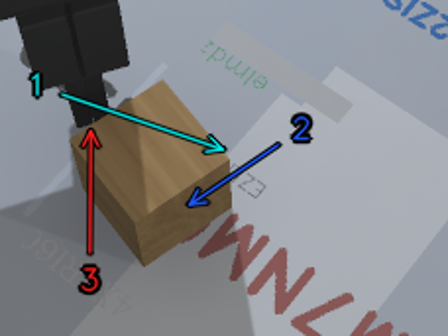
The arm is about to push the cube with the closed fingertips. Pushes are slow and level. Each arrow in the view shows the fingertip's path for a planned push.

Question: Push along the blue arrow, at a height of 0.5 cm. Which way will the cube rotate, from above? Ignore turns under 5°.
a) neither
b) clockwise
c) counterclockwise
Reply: b
